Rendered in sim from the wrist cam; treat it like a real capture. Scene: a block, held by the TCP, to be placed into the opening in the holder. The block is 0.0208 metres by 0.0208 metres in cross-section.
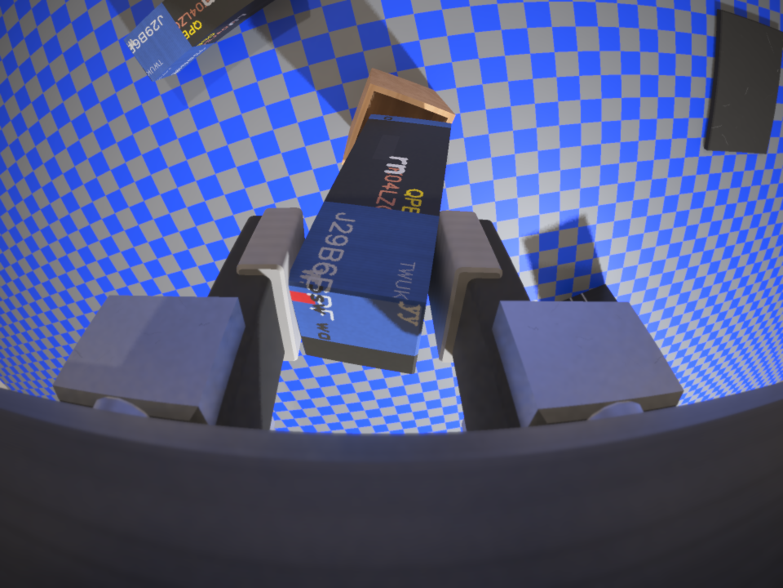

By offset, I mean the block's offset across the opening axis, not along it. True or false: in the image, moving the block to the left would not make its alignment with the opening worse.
True
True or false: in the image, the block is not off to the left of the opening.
True
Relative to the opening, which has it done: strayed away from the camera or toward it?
away
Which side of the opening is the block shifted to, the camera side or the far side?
The far side, 3.0 mm.
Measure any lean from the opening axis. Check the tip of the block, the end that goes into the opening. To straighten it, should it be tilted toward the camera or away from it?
Away from it
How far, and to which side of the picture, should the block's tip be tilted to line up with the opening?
14° to the left
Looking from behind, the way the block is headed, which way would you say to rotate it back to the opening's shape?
Clockwise.
